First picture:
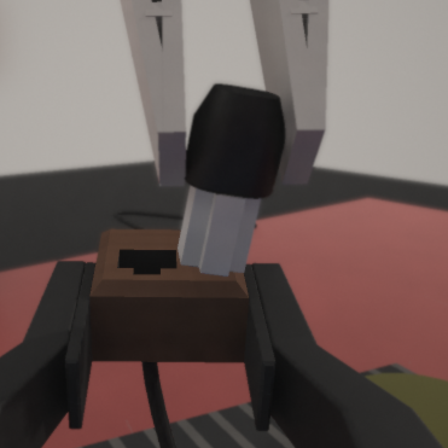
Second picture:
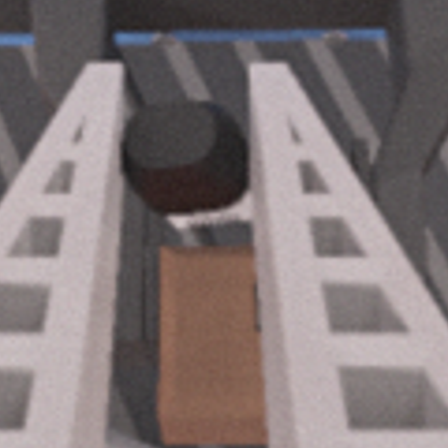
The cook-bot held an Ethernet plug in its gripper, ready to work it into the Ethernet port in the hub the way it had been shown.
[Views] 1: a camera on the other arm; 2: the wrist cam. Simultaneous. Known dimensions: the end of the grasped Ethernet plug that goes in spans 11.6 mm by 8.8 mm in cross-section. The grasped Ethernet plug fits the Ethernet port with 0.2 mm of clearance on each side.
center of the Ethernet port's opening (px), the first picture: (147, 258)
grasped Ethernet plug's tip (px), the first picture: (209, 261)
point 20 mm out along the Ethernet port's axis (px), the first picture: (147, 171)
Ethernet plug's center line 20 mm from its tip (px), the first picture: (232, 158)
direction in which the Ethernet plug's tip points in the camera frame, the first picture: [-0.17, 0.95, 0.25]
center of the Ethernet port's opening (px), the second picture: (296, 306)
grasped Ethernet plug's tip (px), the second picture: (214, 200)
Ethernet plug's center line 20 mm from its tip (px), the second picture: (188, 161)
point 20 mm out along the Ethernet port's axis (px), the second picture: (303, 259)
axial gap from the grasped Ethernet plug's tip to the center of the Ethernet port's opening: 0.79 cm
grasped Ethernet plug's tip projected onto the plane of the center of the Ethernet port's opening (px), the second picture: (214, 220)
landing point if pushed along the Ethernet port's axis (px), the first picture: (208, 297)

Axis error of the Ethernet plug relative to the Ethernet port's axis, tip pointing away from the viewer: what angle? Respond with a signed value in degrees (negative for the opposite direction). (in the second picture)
+8

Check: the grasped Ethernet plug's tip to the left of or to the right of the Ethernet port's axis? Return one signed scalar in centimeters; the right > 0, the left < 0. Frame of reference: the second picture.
-1.28

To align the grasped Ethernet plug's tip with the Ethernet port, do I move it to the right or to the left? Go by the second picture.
right

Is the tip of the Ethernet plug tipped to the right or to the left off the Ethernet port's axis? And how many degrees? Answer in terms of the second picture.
9 deg right

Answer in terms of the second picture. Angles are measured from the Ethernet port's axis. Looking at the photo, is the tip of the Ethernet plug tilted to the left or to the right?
To the right.

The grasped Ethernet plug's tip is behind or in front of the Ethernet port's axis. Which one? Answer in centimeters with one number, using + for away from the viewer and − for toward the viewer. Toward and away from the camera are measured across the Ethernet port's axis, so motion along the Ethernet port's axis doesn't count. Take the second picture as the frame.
+1.19
